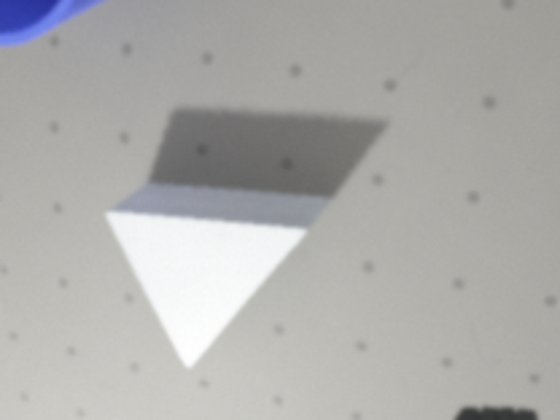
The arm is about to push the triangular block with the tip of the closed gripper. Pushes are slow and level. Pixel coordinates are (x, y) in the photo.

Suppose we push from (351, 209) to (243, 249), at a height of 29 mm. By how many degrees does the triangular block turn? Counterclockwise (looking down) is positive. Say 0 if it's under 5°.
0
